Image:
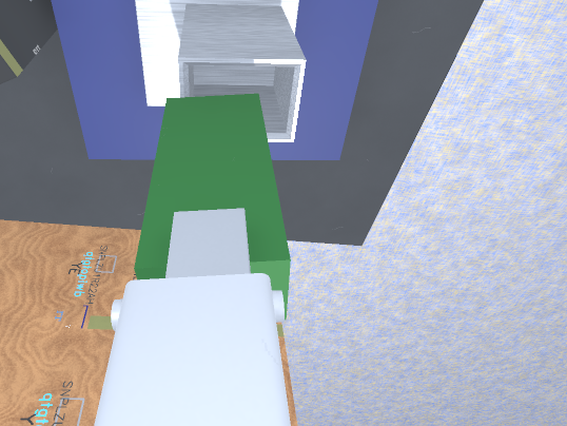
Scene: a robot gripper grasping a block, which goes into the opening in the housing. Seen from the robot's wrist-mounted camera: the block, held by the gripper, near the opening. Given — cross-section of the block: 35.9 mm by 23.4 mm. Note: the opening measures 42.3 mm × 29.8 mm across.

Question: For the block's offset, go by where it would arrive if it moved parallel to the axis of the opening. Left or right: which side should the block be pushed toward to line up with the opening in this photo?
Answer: right
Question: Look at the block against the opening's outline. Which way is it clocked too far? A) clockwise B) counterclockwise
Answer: B
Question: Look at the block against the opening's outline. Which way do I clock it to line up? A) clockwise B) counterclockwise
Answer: A
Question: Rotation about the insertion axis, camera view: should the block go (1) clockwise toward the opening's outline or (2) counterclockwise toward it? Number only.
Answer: 1
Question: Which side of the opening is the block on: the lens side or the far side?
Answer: the far side
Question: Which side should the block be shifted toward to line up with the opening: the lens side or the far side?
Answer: the lens side
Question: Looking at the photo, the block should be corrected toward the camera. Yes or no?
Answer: Yes
